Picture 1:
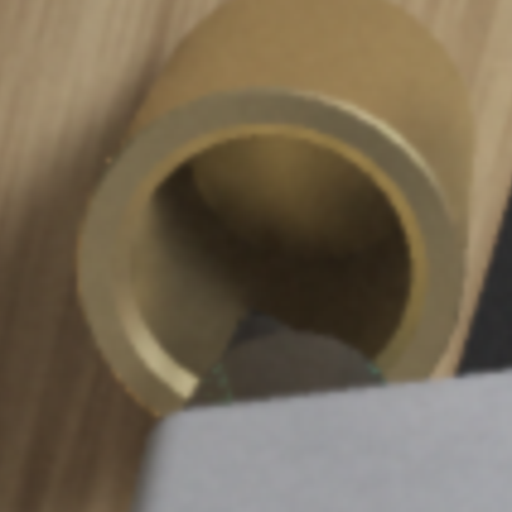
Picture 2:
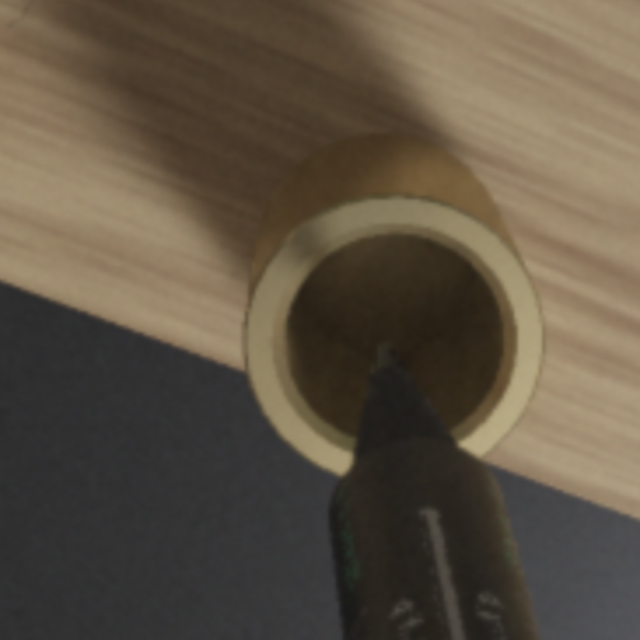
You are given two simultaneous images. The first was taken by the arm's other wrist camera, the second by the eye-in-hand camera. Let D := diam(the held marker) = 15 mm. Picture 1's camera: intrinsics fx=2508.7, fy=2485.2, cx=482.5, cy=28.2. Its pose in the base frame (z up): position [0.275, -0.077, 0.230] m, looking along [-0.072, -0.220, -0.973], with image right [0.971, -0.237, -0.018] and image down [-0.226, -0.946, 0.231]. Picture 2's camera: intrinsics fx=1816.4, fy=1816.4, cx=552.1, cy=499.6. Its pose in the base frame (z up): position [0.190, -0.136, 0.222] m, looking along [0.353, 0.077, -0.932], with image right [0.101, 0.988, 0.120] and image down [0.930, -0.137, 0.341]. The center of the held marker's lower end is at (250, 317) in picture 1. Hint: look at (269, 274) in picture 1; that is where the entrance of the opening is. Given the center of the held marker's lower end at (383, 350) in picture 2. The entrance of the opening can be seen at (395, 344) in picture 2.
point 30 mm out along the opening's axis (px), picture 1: (224, 416)
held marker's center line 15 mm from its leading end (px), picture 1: (268, 372)
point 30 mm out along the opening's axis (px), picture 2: (409, 434)
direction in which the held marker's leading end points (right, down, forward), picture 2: [-0.17, -0.52, 0.84]
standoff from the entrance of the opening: 5.9 mm
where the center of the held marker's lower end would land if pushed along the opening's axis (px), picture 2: (381, 335)
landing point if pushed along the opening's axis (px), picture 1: (258, 292)
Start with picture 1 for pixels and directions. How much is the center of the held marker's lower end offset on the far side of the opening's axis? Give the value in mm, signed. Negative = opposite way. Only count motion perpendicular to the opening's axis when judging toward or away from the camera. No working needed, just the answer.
1.7
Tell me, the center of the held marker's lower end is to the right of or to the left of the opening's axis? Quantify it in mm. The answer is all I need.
left, 0.4 mm
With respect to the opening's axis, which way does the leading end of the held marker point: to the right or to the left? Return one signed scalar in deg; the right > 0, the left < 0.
-9
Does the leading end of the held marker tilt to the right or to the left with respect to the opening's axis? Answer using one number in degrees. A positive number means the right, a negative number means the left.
-9
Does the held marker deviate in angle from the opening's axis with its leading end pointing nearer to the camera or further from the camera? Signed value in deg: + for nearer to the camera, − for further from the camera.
-8
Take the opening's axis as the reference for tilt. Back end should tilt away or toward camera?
away
